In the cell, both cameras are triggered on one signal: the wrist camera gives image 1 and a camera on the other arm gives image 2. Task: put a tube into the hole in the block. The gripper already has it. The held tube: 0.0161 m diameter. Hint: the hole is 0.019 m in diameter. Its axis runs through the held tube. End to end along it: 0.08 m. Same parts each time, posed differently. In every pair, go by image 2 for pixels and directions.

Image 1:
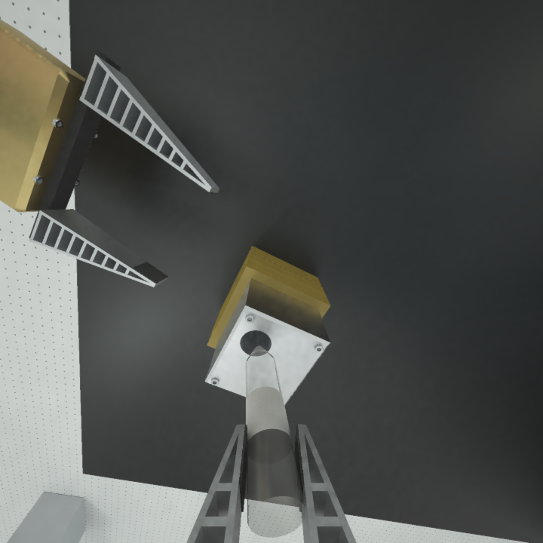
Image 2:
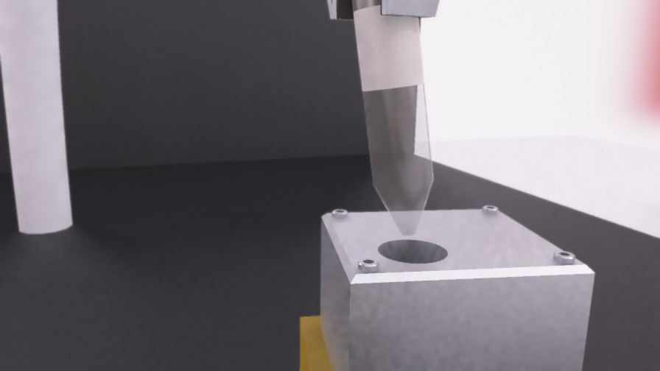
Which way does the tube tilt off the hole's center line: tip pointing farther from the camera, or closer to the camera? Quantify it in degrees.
closer, 1 deg

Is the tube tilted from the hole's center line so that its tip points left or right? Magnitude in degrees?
right, 8 deg

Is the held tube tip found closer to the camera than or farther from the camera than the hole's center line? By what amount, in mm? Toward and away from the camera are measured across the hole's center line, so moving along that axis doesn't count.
farther, 1.6 mm

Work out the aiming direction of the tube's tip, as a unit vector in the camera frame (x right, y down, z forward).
[0.13, 0.97, 0.19]

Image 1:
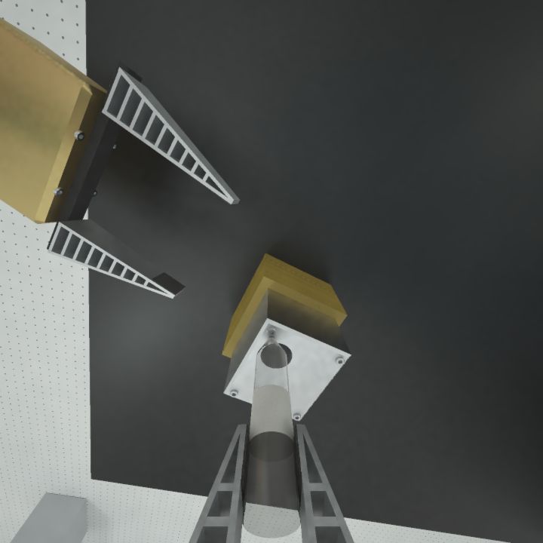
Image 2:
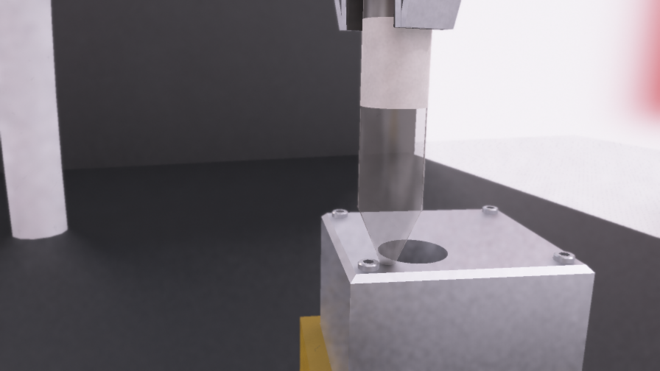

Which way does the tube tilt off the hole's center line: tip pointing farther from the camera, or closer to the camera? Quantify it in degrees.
0 deg

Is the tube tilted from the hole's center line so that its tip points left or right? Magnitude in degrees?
0 deg

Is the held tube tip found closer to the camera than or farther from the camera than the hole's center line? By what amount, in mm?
closer, 10.1 mm

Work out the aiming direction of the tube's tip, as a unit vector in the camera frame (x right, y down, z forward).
[-0.01, 0.97, 0.23]

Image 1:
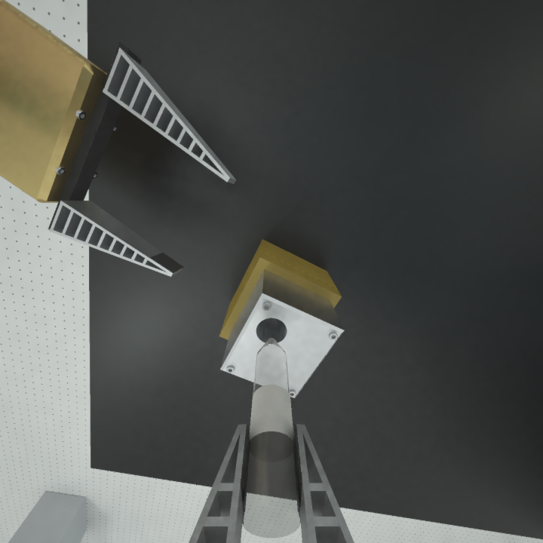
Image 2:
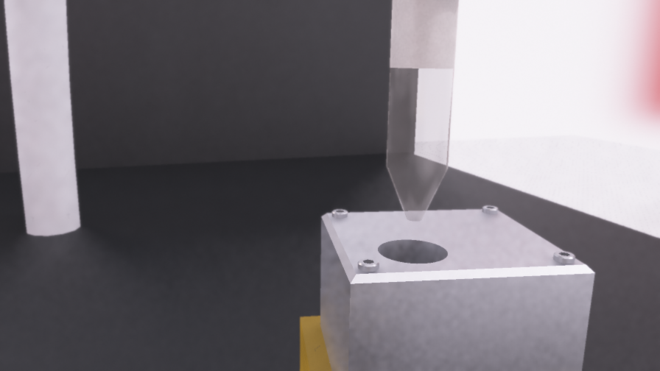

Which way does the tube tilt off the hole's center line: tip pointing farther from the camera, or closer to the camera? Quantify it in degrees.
0 deg

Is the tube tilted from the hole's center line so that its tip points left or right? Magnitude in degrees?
0 deg

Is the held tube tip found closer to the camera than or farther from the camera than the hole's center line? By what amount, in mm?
0.0 mm

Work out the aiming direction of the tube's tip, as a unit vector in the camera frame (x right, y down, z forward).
[-0.01, 0.97, 0.23]
